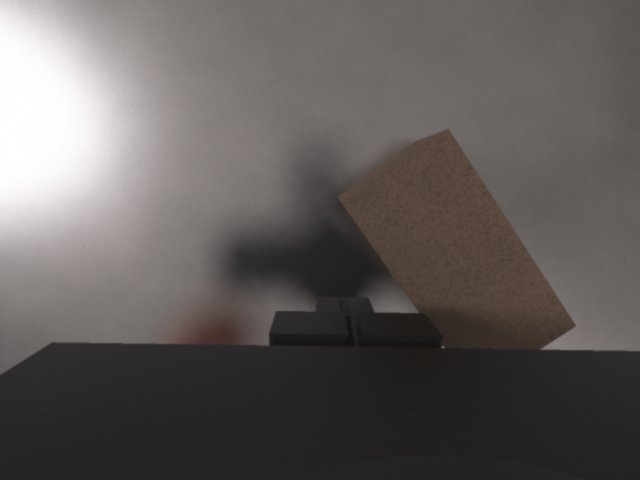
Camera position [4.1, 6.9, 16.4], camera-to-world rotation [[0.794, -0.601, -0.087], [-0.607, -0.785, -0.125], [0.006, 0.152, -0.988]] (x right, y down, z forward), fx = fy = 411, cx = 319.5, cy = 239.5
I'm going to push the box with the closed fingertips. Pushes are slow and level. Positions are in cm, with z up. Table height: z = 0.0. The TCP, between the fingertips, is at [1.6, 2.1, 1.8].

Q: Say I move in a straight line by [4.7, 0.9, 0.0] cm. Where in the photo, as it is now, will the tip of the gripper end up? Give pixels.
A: [431, 227]

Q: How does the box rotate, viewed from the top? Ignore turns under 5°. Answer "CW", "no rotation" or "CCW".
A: CW

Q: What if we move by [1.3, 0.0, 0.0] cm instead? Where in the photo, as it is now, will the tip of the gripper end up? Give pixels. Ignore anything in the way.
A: [369, 301]

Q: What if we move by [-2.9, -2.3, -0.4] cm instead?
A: [318, 406]
